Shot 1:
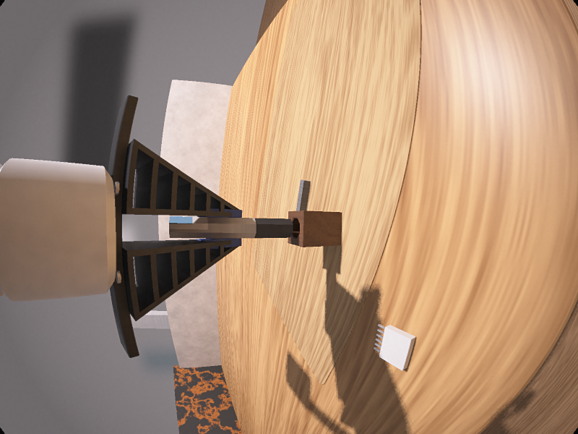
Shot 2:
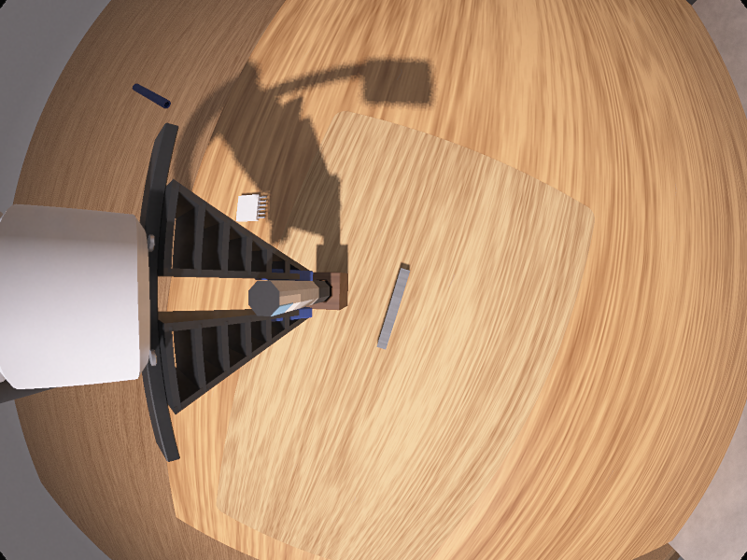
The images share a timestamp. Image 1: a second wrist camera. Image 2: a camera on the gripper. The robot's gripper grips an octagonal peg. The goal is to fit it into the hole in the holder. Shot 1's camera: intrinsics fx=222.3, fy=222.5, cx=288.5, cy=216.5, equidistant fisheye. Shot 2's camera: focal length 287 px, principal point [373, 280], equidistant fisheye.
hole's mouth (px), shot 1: [294, 228]
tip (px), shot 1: [288, 228]
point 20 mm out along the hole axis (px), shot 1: [268, 228]
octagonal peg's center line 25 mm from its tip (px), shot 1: [254, 227]
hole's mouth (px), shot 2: [321, 290]
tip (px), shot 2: [319, 291]
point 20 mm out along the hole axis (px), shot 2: [312, 291]
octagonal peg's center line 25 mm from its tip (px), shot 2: [307, 292]
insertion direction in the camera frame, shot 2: [0.08, 0.00, 1.00]
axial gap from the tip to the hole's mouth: 5 mm
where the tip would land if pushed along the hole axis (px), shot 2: [321, 290]
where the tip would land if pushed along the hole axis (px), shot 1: [294, 228]
